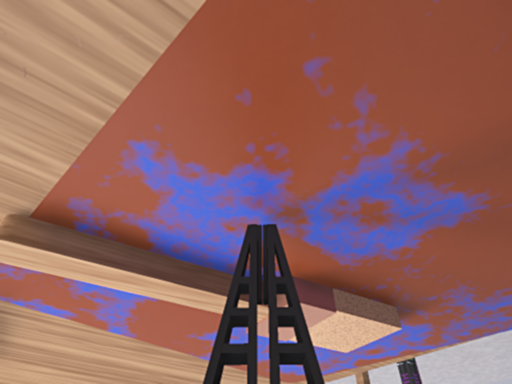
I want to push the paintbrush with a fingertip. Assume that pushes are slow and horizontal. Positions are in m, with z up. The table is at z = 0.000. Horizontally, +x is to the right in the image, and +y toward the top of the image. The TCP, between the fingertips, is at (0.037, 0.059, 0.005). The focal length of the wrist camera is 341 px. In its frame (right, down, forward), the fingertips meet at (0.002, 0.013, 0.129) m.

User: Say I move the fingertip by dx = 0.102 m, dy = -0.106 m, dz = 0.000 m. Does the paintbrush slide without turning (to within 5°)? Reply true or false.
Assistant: true

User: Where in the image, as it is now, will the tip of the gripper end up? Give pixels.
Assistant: (429, 333)
